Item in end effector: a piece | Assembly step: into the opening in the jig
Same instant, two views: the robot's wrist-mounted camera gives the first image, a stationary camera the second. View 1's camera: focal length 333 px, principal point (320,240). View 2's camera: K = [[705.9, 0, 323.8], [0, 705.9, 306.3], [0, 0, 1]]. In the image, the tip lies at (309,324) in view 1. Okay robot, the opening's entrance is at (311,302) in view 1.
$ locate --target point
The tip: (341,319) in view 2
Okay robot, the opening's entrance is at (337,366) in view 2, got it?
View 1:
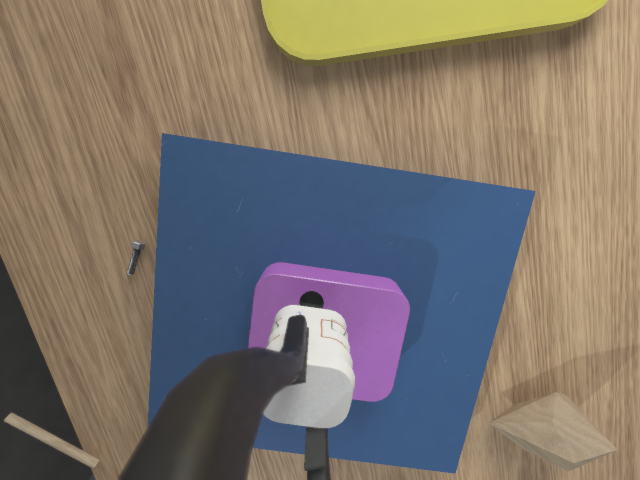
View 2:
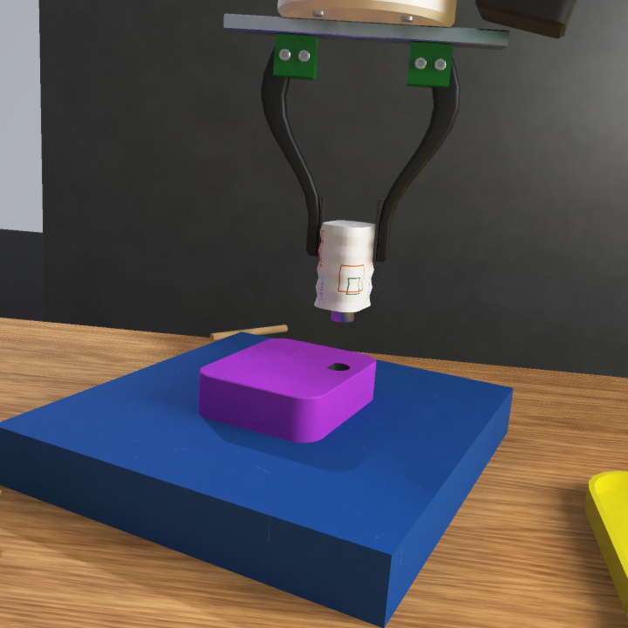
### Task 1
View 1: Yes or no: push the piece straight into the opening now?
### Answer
Yes. It's lined up and straight, so slide it straight in.
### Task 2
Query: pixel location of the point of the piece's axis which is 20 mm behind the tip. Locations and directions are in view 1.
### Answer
(308,350)
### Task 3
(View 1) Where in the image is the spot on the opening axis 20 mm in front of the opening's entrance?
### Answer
(310,321)
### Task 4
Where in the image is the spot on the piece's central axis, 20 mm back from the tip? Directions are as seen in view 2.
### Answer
(345,276)
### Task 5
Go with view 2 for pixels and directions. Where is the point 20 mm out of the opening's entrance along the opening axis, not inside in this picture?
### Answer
(340,324)
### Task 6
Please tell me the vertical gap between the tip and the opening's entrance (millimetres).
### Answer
22
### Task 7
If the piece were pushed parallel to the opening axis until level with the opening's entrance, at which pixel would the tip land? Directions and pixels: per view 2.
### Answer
(337,366)
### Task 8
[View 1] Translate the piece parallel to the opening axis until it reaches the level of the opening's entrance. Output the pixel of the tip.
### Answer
(311,302)
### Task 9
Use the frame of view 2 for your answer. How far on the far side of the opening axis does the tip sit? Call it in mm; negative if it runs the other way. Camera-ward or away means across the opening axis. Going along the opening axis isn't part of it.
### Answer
0
